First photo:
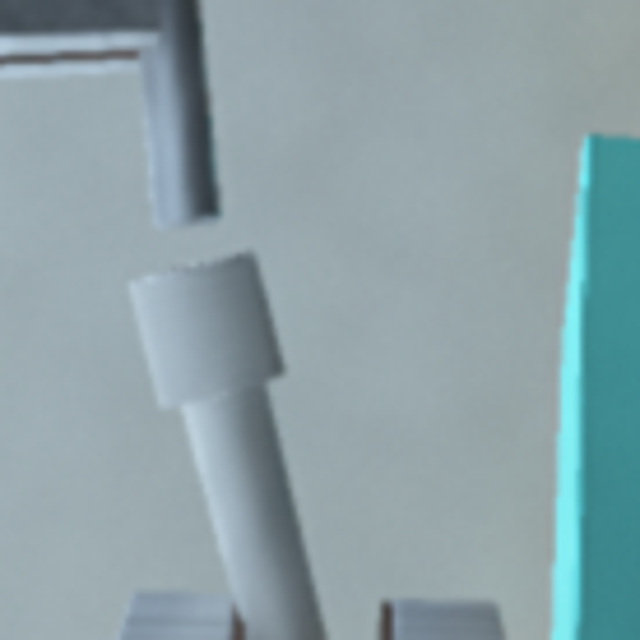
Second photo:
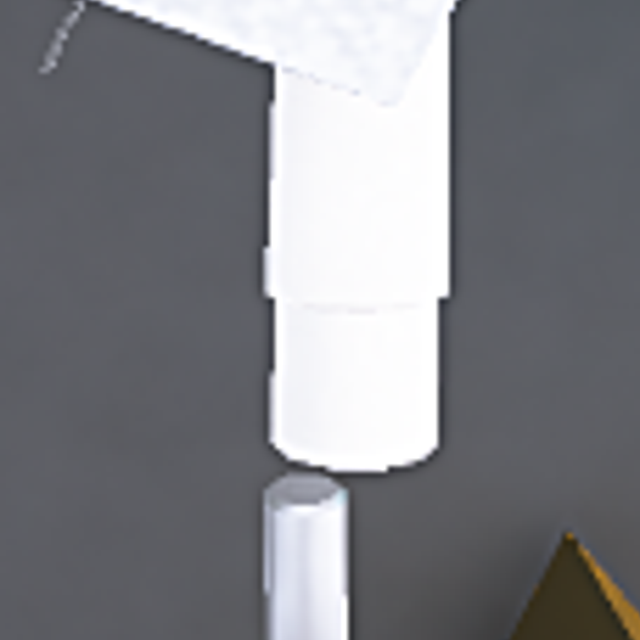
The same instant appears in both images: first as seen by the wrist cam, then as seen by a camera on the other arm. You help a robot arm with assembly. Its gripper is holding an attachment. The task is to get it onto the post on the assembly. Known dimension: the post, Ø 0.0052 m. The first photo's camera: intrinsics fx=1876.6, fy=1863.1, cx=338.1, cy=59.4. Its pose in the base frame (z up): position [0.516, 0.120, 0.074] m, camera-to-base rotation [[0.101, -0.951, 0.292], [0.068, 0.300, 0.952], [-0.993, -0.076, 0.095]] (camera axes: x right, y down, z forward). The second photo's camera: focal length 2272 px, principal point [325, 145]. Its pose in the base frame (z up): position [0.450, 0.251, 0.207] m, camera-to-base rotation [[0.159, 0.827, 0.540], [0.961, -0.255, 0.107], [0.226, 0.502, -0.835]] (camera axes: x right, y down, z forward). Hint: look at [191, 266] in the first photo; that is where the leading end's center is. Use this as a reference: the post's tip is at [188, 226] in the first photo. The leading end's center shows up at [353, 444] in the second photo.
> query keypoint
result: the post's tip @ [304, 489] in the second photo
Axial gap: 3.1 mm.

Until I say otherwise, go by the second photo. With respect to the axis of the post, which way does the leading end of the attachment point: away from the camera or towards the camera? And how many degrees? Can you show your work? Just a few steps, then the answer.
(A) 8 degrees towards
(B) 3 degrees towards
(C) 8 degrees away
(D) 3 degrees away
If it were straight, the attachment would be seen about 63° from end-on
It's seen about 71° from end-on
Its rear end leans 71 - 63 = 8° away from the camera, so its leading end points towards the camera
Answer: A
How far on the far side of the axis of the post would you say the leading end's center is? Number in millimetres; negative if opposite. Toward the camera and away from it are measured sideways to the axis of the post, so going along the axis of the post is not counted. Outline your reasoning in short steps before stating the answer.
The second photo: leading end at [353, 444], post at [304, 489]
The first photo: leading end at [191, 266], post at [188, 226]
Let g be the gap along the axis, d the offset away from the second photo's camera, and s the offset to the right in the second photo
s ≈ 3.1 mm
In the second photo it looks 2.7 mm out along the axis: 0.88 g + 0.48 d - 0.01 s = 2.7
In the first photo it looks -0.1 mm across the axis (right is positive): 1.0 d - 0.07 s = -0.1
Solving: g = 3.0 mm, d = 0.1 mm
Answer: 0.1
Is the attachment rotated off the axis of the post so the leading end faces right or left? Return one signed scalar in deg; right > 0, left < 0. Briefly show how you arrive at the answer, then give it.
Leading end at [353, 444]
20 mm back along its center line: [359, 129]
If it were straight, that would be at [353, 142]
The difference has a component of 6.8 px right
At about 16.63 px/mm, that's 6.8 / 16.63 = 0.4 mm
Its rear end leans asin(0.4 / 20) = 1° that way, so its leading end points left
Answer: -1
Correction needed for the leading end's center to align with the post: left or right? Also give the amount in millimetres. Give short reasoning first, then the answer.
Leading end at [353, 444], post at [304, 489]
Gap along the axis ≈ 3.1 mm
Pushed straight on, it lands at [353, 487]
Its miss has a component of 49.1 px right
Scale that way ≈ 15.9 px/mm
Offset = 49.1 / 15.9 = 3.1 mm
Answer: Left, 3.1 mm
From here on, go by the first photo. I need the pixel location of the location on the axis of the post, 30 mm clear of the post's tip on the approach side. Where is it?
[227, 625]
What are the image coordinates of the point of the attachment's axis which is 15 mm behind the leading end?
[239, 454]
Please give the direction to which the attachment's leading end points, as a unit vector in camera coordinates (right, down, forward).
[-0.25, -0.97, 0.07]
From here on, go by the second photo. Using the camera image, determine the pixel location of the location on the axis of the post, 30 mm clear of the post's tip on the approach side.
[300, 32]
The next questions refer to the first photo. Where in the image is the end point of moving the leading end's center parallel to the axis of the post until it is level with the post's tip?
[188, 227]
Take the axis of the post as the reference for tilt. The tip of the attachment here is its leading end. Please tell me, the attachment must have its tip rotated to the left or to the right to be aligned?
To the right.
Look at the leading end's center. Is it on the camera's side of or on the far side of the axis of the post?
Far side
